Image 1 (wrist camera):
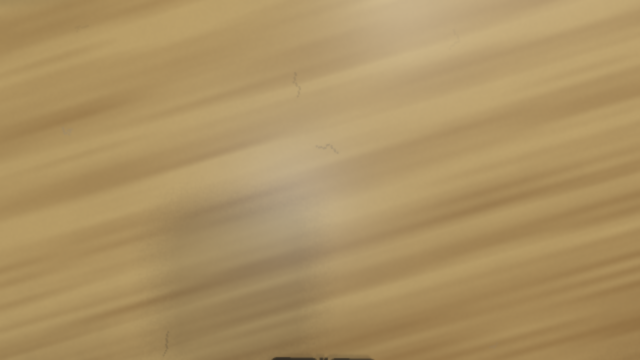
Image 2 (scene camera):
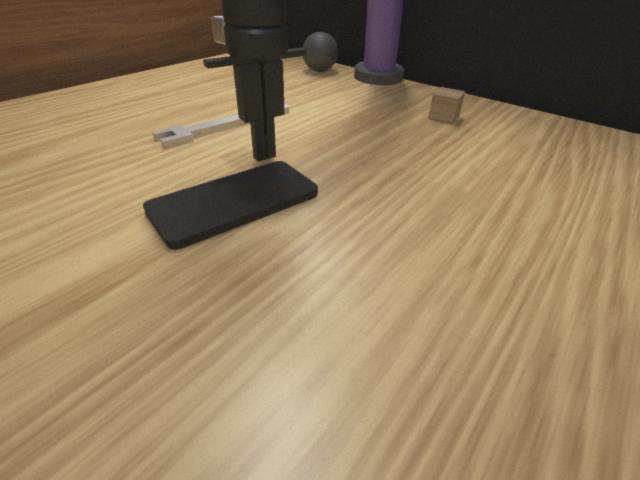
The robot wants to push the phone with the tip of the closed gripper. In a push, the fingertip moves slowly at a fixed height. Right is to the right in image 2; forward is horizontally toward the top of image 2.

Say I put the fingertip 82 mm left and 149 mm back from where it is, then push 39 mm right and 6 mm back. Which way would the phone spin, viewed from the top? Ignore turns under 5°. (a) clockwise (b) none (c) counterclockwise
c
